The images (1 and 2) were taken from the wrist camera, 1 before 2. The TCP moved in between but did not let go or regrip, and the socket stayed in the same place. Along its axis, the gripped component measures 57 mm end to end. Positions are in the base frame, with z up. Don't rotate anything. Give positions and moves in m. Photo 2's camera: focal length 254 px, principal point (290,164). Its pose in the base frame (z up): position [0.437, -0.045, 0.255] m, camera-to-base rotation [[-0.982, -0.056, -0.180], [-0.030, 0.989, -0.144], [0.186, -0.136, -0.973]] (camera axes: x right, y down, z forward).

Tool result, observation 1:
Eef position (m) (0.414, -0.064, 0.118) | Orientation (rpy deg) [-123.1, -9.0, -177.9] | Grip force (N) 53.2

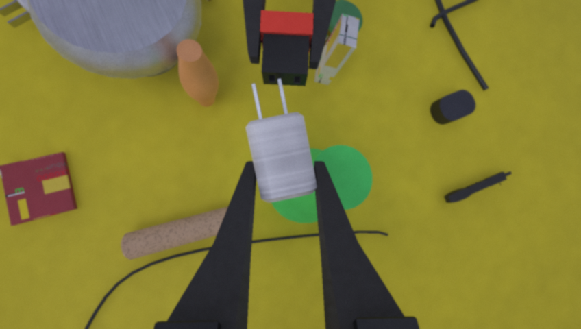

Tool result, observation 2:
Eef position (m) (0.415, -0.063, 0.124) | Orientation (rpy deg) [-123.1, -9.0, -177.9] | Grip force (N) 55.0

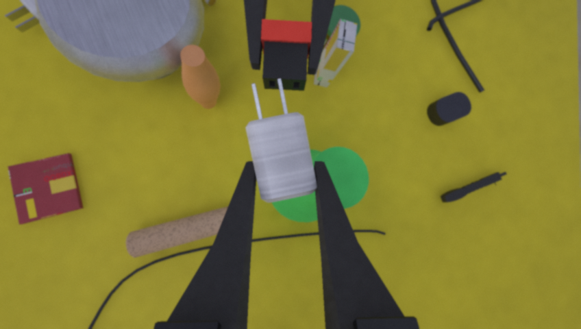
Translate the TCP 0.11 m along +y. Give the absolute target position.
(0.415, 0.047, 0.124)
